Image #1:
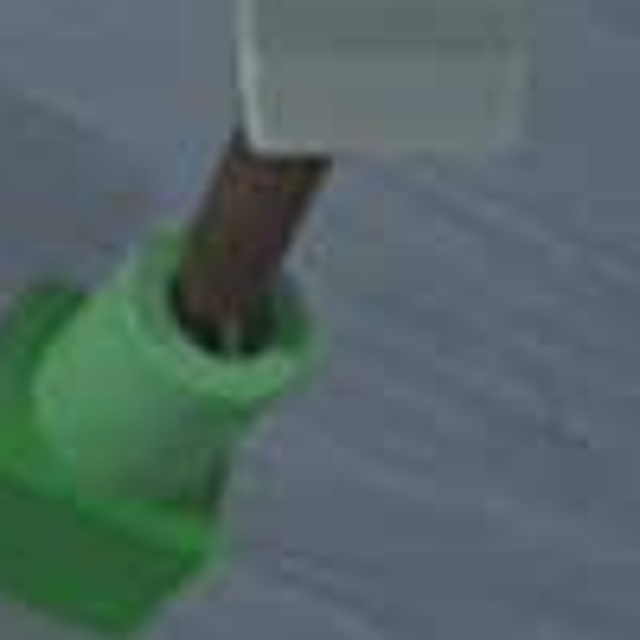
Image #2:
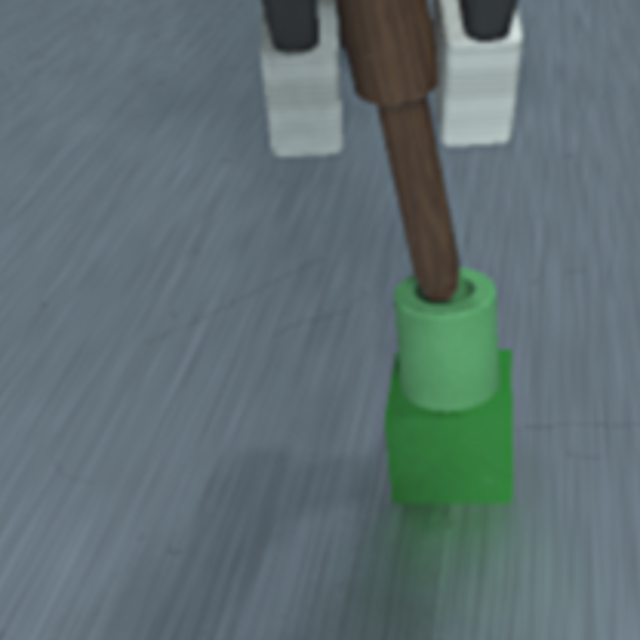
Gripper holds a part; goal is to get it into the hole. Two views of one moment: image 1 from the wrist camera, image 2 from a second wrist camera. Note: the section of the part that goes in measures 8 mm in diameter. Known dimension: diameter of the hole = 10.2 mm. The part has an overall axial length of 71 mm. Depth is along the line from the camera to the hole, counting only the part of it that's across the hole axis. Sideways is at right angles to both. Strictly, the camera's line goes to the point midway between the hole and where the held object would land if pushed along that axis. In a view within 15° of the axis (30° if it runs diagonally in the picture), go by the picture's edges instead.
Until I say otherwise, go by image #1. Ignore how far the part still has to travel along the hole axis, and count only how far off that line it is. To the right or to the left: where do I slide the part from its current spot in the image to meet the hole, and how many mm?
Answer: To the right, 1.3 mm
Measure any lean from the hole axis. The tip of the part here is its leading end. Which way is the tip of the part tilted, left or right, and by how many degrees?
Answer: Right, 12 degrees
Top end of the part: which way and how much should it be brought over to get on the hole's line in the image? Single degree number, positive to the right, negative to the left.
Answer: 12°
